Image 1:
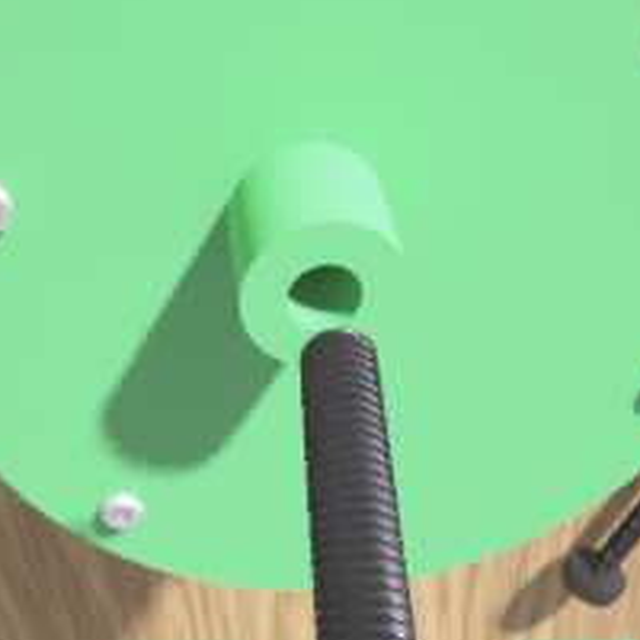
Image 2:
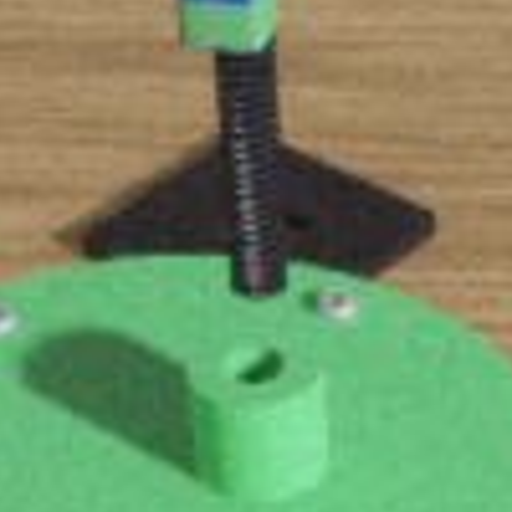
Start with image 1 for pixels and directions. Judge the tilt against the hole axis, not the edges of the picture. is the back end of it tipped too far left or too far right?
left
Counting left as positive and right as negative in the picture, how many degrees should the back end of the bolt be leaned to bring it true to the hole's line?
-5°
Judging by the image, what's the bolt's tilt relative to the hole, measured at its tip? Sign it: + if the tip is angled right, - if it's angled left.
5°
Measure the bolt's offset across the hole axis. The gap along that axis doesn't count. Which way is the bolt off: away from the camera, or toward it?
toward
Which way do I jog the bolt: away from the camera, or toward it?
away
